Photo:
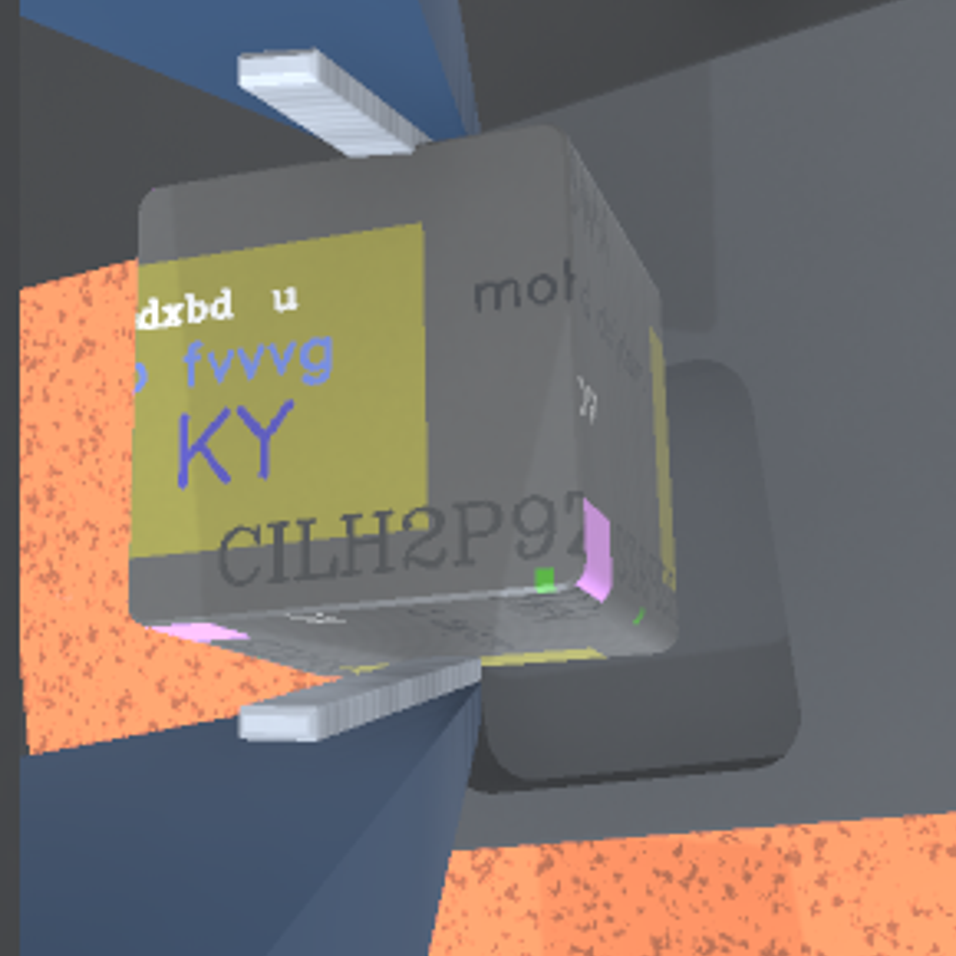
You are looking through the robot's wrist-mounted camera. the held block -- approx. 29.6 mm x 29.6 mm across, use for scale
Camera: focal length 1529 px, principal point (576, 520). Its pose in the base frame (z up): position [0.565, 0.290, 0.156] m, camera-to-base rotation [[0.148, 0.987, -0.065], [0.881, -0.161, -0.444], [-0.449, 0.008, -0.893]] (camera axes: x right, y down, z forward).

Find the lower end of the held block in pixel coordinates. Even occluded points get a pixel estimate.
(486, 480)
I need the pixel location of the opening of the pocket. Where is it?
(589, 584)
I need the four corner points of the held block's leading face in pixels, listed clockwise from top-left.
(313, 327), (659, 280), (680, 652), (313, 680)
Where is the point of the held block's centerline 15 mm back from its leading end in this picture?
(419, 429)
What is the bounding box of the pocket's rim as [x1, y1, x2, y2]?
[397, 348, 809, 798]
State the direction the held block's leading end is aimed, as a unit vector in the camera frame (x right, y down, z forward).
[0.26, 0.21, 0.94]
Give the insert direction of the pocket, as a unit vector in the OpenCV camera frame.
[0.45, -0.01, 0.89]
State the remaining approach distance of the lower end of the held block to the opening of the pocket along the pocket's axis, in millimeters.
20.7 mm
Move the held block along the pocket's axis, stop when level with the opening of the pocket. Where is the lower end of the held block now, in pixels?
(600, 483)
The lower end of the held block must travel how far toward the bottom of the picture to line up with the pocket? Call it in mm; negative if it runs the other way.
9.1
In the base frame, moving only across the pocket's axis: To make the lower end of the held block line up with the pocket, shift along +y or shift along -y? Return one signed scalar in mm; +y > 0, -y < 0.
-2.6
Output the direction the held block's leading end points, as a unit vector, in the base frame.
[0.19, -0.23, -0.96]
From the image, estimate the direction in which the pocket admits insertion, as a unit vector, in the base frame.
[0.00, 0.00, -1.00]
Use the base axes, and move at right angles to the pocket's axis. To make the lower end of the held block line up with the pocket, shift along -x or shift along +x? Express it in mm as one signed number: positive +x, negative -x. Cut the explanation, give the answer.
8.9
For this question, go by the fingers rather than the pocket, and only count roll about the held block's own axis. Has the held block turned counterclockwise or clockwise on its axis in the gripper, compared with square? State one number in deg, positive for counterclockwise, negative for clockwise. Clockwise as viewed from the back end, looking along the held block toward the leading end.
6
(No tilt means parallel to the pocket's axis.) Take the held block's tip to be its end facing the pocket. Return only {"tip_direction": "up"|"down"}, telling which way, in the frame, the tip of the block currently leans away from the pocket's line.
{"tip_direction": "down"}
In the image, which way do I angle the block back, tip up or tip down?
Tip up
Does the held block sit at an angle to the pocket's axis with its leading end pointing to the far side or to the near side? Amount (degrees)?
12° to the far side
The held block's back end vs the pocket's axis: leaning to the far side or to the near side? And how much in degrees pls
12° to the near side
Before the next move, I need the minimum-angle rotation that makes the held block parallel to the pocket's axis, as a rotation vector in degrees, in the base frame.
[13, 11, 0]
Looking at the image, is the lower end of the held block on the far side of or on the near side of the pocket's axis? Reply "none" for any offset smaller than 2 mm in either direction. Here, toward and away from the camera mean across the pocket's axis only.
none
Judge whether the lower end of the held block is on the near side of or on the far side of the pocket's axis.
near side
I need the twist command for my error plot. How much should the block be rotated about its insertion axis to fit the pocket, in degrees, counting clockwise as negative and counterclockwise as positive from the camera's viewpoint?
2°
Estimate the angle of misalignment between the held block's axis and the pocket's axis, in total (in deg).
17
